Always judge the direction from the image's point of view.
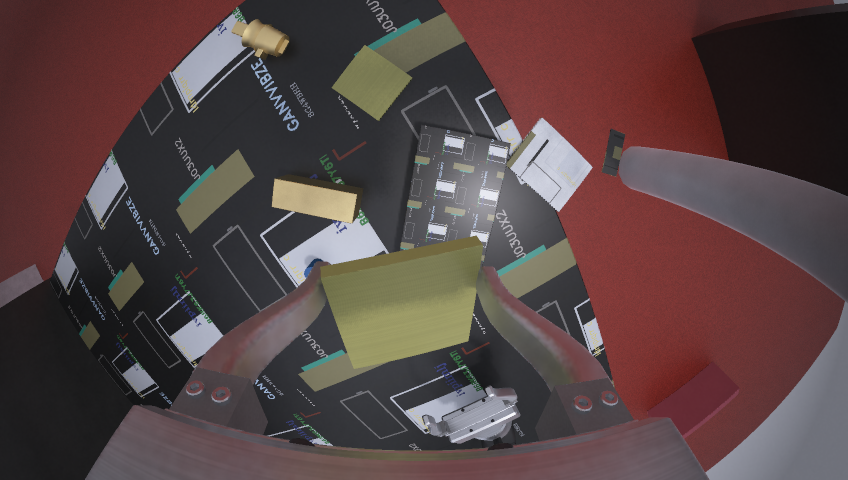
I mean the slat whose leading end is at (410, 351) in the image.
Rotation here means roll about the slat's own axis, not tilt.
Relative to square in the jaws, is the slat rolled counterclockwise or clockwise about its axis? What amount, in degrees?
Counterclockwise, 15 degrees
